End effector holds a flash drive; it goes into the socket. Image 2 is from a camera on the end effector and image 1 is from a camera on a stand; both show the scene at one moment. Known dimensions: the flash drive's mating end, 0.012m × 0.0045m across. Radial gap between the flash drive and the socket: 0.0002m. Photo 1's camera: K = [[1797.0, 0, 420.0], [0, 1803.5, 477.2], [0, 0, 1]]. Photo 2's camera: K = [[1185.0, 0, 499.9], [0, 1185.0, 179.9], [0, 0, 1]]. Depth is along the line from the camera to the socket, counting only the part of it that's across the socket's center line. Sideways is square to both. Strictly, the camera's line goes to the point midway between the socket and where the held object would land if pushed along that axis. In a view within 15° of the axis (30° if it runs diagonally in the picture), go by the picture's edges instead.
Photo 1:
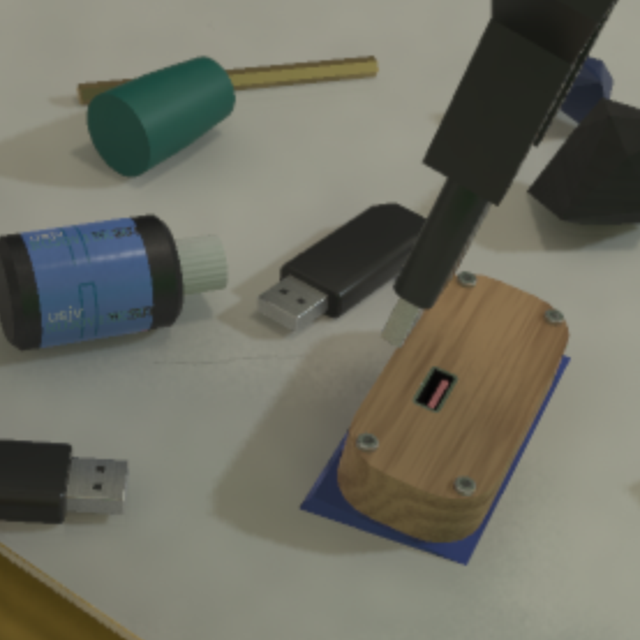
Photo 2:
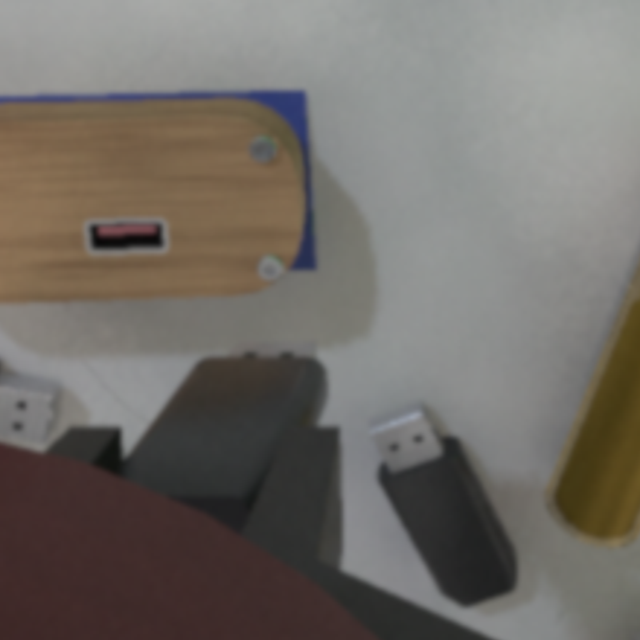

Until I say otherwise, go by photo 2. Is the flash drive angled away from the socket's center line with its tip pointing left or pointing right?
right
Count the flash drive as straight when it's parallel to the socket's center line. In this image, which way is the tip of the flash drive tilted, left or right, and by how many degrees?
Right, 8 degrees
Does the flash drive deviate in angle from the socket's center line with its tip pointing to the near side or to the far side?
far side
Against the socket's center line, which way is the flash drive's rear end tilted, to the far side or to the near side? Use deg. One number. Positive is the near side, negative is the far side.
5
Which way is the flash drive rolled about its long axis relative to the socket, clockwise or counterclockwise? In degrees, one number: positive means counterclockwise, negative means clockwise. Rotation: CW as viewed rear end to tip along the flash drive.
0
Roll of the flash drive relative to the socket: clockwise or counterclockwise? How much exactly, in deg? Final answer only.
0 degrees
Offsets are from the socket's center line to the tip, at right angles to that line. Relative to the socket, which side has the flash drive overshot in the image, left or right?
Right
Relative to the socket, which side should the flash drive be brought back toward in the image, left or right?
Left
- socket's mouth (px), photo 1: (435, 389)
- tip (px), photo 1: (399, 327)
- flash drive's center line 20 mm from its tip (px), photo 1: (440, 248)
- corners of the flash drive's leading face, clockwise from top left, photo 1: (399, 306), (419, 318), (399, 349), (378, 337)
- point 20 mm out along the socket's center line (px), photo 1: (458, 320)
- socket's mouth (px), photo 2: (126, 236)
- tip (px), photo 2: (276, 355)
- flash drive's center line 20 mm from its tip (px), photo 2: (248, 405)
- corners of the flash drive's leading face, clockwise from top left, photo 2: (236, 341), (316, 341), (317, 369), (237, 369)
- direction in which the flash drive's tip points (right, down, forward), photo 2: [0.00, -0.19, 0.98]
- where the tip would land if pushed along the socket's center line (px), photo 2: (294, 263)
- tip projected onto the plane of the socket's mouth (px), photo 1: (360, 457)
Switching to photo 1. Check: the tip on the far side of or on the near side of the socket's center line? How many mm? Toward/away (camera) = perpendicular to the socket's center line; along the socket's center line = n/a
27.1 mm to the near side
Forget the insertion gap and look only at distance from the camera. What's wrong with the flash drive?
Too close to the camera.
